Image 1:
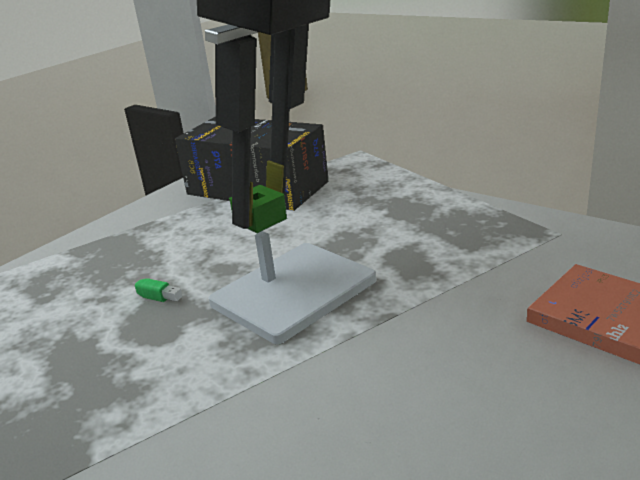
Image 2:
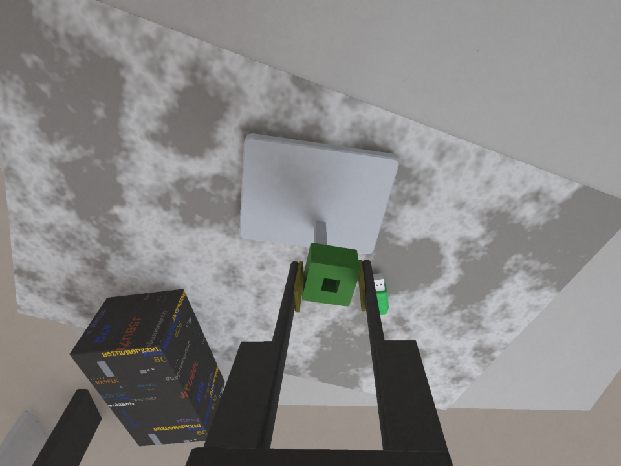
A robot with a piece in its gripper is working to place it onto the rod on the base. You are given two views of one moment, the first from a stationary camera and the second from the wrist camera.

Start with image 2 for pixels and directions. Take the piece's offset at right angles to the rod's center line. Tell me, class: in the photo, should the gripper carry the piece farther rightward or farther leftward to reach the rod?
It should carry it farther leftward.
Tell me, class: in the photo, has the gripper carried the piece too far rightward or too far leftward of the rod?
It has carried it too far rightward.
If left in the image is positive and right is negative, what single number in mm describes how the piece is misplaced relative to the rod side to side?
-4.9 mm
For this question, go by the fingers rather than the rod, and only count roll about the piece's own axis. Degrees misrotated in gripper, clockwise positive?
+15°
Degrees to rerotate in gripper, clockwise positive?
-15°
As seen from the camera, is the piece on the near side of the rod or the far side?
near
